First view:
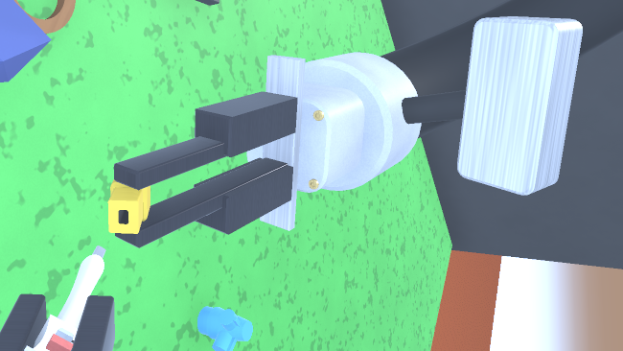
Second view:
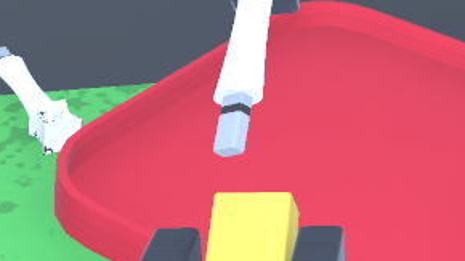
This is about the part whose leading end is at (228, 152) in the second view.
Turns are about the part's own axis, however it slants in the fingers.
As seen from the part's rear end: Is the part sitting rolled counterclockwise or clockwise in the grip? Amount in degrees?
Clockwise, 29°
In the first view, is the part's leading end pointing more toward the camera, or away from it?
Away
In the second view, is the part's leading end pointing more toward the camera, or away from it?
Toward
